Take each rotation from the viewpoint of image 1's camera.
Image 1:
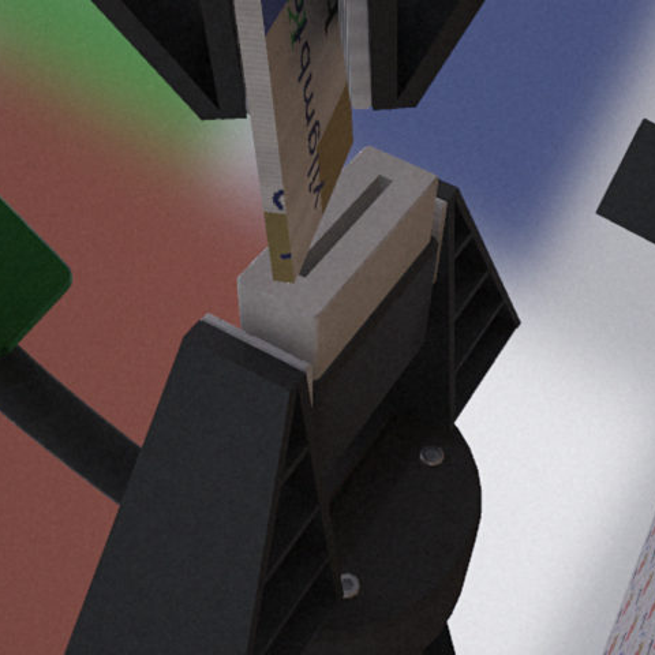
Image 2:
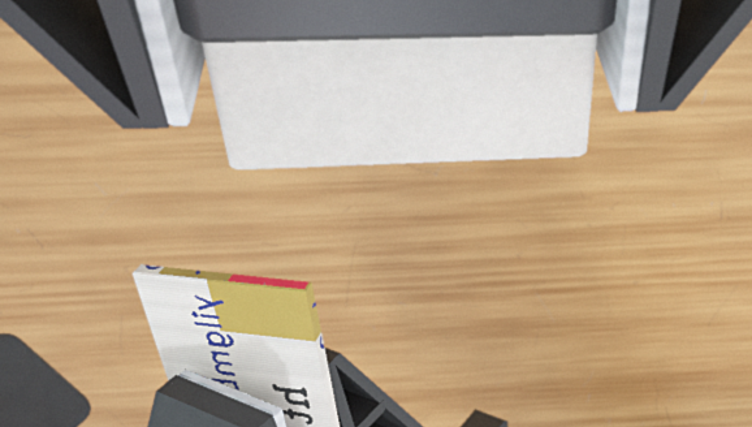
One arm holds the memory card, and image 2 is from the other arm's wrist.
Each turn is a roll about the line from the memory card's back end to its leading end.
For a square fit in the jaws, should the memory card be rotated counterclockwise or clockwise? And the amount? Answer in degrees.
17.9° counterclockwise
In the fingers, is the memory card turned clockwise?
yes
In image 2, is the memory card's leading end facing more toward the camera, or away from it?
toward
